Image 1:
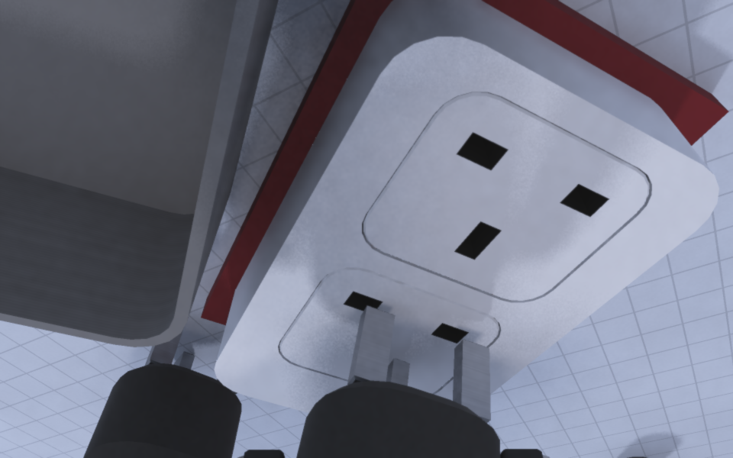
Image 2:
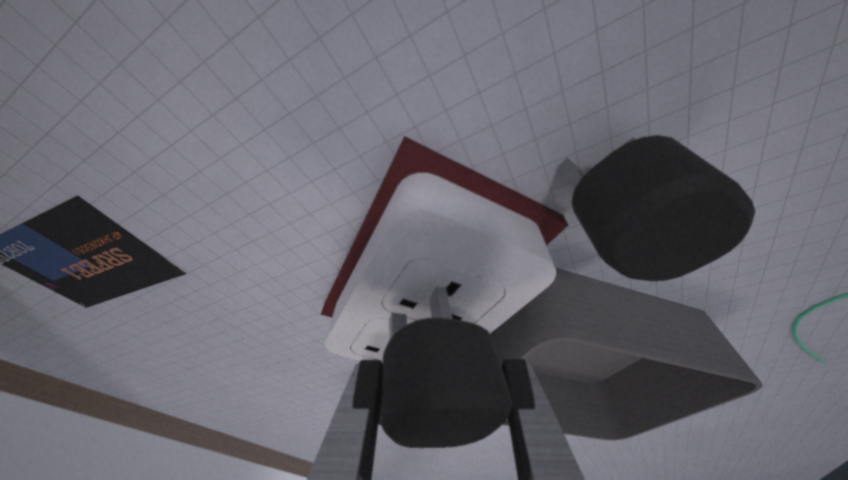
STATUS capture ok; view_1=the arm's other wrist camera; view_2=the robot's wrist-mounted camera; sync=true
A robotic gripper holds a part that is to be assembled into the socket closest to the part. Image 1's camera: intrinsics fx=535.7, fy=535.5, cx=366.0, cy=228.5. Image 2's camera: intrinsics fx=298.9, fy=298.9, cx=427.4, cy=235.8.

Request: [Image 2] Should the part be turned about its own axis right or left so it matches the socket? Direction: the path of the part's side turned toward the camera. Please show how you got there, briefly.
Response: Across its tip, its midline runs from (396, 299) to (461, 309)
Matched to the socket, that would run from (398, 297) to (459, 311)
So it's rolled about 7° left
Answer: right
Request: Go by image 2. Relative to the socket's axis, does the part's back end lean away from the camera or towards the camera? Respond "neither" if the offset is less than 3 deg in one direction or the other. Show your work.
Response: Tip at (430, 304)
30 mm back along its center line: (441, 377)
If it were straight, that would be at (429, 380)
The difference has a component of 1.4 px towards the camera
At about 1.32 px/mm, that's 1.4 / 1.32 = 1.1 mm
Its back end leans asin(1.1 / 30) = 2° that way, so its tip points away from the camera
Answer: neither
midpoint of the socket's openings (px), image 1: (386, 341)
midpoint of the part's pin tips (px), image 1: (408, 351)
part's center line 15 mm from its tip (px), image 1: (401, 413)
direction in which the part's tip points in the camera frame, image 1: [0.15, -0.69, 0.71]
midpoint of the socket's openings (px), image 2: (442, 299)
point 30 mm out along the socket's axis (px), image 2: (443, 372)
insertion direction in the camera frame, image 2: [0.02, -0.66, 0.75]
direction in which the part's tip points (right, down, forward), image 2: [-0.12, -0.63, 0.77]
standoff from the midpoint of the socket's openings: 2.7 mm
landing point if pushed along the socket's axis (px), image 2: (430, 299)
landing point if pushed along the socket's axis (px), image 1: (407, 342)
